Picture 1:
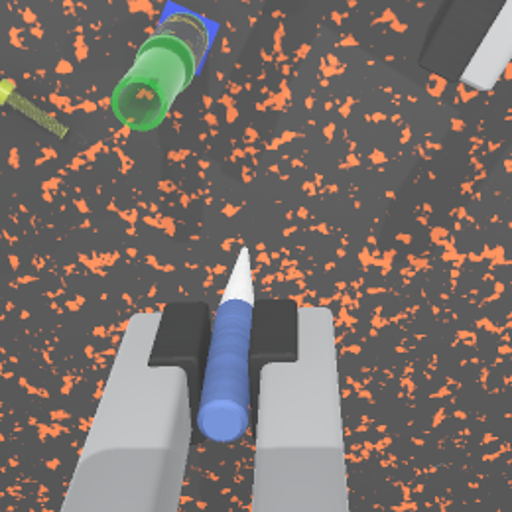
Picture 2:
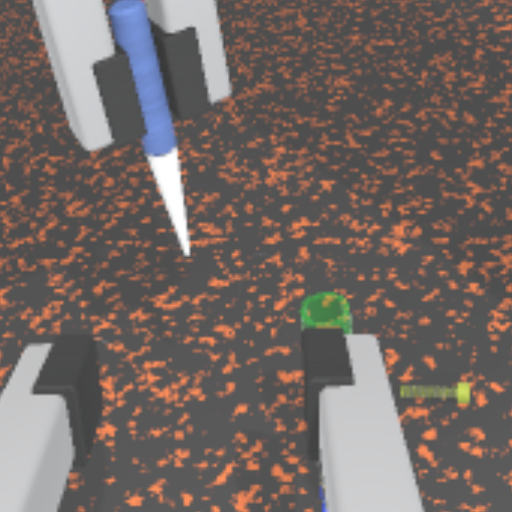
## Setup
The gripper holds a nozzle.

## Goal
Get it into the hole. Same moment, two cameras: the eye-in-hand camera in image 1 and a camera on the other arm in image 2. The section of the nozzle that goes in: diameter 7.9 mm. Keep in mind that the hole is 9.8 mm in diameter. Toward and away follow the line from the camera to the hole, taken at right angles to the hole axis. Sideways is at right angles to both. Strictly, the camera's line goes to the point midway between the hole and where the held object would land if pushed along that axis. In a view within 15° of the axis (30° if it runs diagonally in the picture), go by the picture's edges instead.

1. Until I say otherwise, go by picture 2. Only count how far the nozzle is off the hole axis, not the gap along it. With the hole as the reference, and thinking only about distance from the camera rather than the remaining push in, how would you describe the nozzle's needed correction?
Closer to the camera

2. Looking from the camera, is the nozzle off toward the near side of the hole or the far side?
Far side

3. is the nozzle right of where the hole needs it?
no

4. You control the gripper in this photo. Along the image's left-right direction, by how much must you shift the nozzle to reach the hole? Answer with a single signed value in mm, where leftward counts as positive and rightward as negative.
-33 mm
